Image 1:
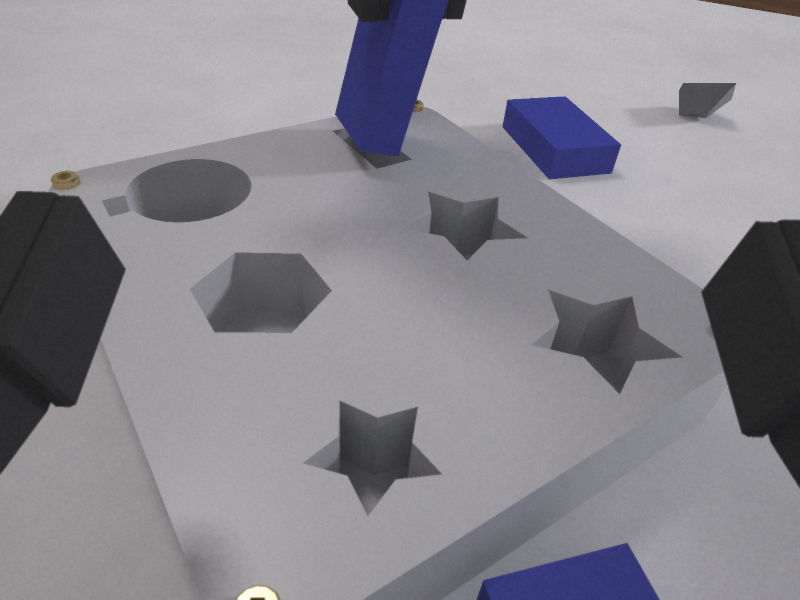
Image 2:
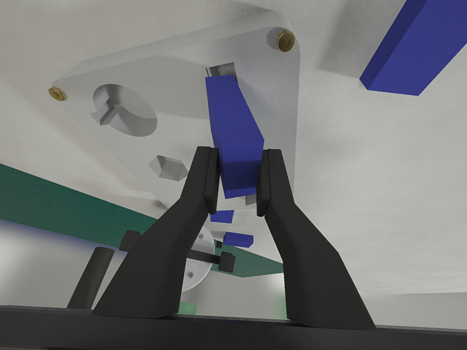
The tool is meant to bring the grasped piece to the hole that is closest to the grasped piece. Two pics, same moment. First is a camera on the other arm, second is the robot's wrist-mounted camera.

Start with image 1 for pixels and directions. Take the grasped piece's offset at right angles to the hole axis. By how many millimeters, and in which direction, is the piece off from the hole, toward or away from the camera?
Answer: 3.2 mm toward the camera
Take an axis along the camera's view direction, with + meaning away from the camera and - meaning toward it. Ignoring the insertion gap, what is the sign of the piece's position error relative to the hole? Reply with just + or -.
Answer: -
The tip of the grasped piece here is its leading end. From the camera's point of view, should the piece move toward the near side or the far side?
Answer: Toward the far side.
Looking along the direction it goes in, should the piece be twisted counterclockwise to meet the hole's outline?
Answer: Yes.
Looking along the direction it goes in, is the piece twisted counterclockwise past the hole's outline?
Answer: No.
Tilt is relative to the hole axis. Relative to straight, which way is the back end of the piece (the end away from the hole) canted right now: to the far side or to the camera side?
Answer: Far side
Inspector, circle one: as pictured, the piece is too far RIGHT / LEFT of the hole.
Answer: Left
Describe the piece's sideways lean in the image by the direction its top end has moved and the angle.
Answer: Right, 14°
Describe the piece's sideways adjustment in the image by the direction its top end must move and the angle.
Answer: Left, 14°
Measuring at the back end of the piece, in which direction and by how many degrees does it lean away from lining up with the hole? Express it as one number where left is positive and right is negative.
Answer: -14°
